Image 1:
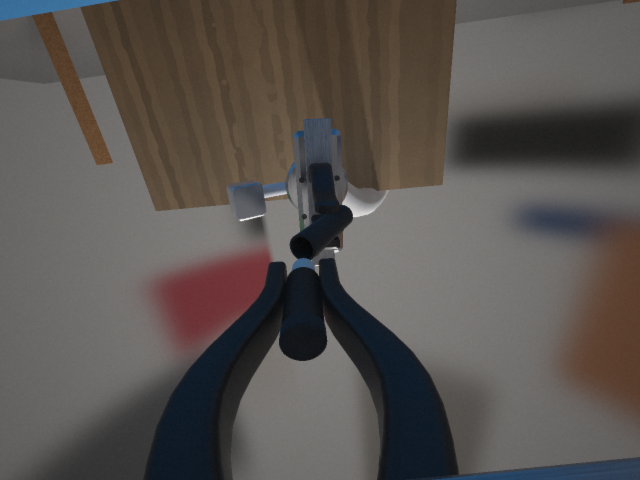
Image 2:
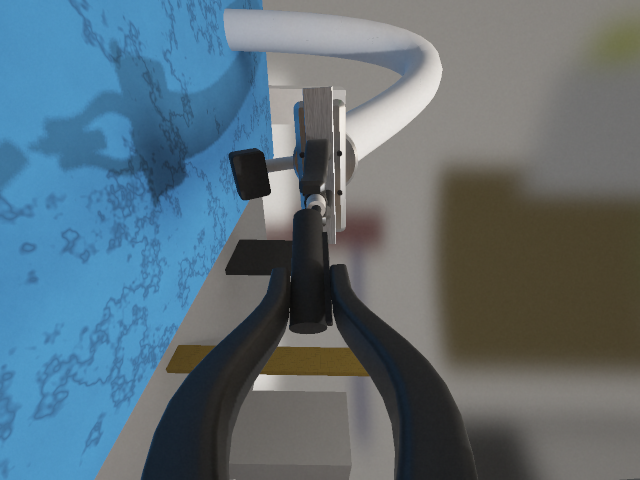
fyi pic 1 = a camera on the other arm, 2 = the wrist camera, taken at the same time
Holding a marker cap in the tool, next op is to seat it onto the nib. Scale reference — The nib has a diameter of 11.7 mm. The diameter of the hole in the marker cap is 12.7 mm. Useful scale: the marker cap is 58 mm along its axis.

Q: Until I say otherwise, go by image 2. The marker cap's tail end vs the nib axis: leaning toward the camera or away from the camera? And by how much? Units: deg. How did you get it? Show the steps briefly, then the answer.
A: If it were straight, the marker cap would be seen about 21° from end-on
It's seen about 50° from end-on
Its tail end leans 50 - 21 = 29° away from the camera, so its leading end points toward the camera
=> Away, 29°
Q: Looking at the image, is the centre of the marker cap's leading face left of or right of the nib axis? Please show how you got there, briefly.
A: Leading end at (307, 217), nib at (316, 214)
Gap along the axis ≈ 5.0 mm
Pushed straight on, it lands at (307, 214)
Its miss has a component of 8.6 px left
Scale that way ≈ 1.85 px/mm
Offset = 8.6 / 1.85 = 4.6 mm
=> Left
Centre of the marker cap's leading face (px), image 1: (302, 248)
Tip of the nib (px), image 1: (303, 260)
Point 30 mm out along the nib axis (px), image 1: (303, 239)
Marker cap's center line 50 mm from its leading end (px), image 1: (338, 218)
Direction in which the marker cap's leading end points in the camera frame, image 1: [-0.43, 0.37, -0.82]
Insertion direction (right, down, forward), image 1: [0.06, 0.36, -0.93]
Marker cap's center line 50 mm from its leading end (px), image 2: (308, 310)
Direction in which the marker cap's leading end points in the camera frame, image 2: [-0.03, -0.82, 0.58]
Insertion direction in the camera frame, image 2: [-0.03, -0.44, 0.90]
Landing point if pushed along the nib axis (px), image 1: (302, 252)
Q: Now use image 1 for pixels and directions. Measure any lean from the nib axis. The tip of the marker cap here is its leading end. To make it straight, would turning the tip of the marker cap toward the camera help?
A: Yes
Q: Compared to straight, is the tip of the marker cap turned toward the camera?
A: No
